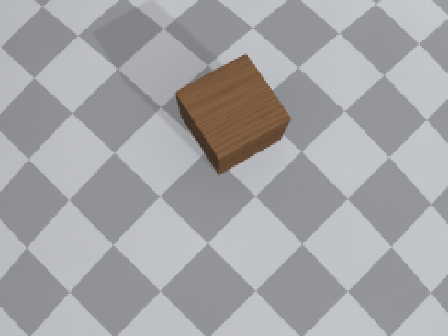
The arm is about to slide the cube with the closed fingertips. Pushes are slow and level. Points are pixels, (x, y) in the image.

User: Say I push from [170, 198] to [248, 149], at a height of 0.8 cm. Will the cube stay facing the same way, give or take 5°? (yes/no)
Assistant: no
